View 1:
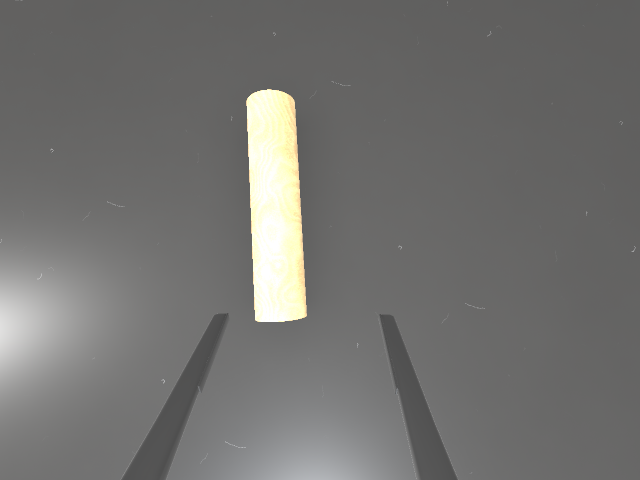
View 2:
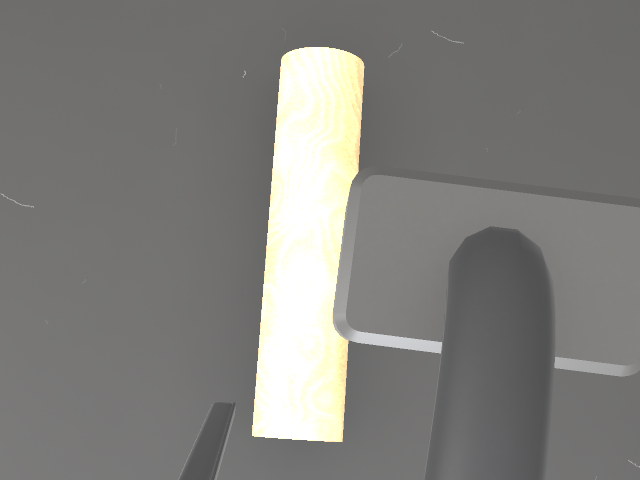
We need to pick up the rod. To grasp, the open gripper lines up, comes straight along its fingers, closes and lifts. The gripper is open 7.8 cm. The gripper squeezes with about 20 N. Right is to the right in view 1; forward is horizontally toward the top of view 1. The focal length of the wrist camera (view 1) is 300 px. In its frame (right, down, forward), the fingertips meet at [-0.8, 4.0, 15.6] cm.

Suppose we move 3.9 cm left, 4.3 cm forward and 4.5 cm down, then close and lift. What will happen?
It's held firmly, and lifts cleanly.

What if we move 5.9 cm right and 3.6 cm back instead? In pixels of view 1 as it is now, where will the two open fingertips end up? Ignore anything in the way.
[343, 387] and [497, 389]

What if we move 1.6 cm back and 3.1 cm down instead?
[243, 334] and [370, 335]

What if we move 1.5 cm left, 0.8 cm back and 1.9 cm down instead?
[213, 324] and [347, 325]

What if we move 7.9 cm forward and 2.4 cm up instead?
[218, 151] and [385, 151]
